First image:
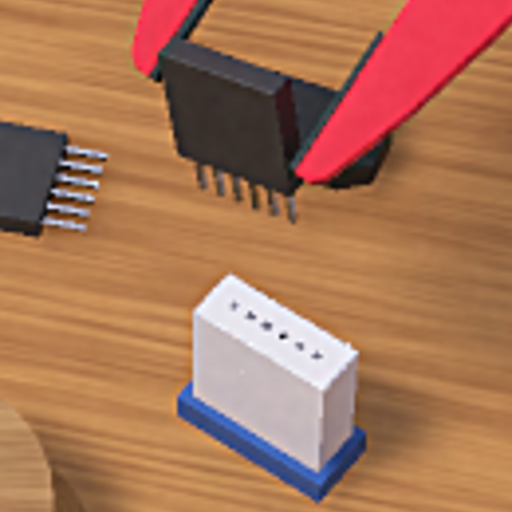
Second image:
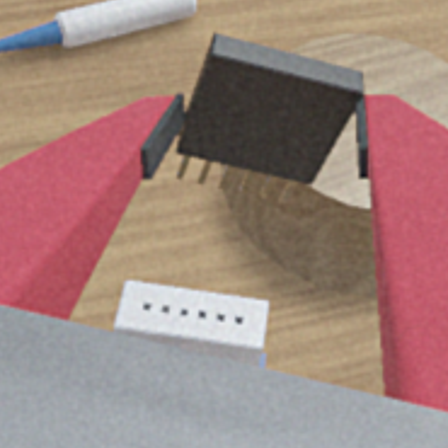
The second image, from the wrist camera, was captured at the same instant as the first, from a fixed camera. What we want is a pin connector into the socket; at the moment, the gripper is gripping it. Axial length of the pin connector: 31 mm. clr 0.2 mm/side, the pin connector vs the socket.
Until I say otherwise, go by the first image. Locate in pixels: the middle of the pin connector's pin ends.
(248, 204)
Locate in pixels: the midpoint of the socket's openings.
(276, 330)
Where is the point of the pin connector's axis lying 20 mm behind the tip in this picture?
(231, 113)
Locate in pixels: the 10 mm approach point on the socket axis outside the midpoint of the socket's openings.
(277, 294)
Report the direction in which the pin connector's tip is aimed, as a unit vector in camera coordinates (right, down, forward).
[0.16, 0.57, 0.81]
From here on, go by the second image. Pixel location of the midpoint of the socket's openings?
(193, 313)
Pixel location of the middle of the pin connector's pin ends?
(231, 188)
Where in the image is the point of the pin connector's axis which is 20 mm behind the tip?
(267, 110)
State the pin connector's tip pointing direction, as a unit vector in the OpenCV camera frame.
[-0.31, 0.62, 0.72]
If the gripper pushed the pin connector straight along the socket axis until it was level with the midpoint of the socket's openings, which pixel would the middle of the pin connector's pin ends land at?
(217, 298)
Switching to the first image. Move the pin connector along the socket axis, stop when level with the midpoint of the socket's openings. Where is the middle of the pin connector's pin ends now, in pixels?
(243, 333)
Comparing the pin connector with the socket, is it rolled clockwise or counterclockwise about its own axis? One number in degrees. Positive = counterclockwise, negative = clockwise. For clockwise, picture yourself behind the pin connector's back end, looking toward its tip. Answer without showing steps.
3.3
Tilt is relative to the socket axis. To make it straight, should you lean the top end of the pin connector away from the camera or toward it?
toward
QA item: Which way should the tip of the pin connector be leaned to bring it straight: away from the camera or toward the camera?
The tip should be leaned 5.9° away from the camera.
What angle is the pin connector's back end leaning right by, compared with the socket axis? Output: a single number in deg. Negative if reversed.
-9.0
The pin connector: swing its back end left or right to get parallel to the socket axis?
right
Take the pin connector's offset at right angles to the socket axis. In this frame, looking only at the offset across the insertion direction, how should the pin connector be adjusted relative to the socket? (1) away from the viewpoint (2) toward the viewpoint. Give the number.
1
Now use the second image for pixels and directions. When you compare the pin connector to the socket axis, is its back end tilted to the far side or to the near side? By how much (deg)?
0.3 degrees to the near side
